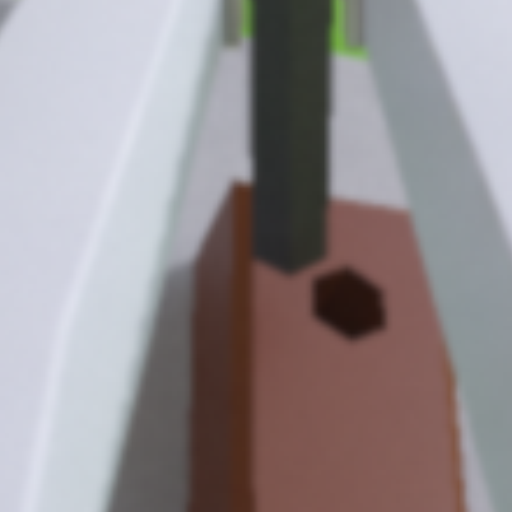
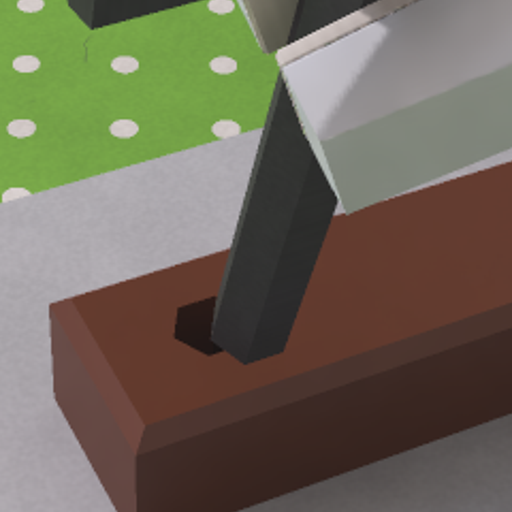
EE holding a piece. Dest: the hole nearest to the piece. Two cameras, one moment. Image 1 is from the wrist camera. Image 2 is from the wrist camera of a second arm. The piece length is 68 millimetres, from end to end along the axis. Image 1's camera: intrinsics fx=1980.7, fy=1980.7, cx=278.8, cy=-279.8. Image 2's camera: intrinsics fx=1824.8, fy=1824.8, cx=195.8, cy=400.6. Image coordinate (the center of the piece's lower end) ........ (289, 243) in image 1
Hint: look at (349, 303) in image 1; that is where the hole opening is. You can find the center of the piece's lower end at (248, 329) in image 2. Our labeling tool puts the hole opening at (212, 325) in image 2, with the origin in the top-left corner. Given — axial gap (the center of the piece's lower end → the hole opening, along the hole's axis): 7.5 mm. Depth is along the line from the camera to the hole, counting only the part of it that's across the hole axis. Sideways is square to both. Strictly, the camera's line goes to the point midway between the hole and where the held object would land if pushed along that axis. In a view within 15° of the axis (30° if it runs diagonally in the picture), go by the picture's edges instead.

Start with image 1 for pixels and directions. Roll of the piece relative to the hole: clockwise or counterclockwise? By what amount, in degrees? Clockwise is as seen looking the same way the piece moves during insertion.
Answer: clockwise, 1 deg

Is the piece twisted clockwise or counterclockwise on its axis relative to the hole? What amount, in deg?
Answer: clockwise, 1 deg
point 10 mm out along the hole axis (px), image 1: (382, 245)
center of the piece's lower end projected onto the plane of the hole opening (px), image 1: (266, 287)
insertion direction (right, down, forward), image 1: [-0.30, 0.73, 0.62]
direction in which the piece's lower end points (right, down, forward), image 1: [0.00, 0.78, 0.63]
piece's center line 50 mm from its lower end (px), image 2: (349, 11)
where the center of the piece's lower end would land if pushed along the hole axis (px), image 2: (245, 381)
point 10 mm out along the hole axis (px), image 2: (214, 255)

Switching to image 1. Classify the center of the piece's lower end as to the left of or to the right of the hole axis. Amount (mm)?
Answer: left, 8 mm

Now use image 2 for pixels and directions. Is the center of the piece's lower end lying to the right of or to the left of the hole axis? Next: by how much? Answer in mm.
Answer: right, 4 mm
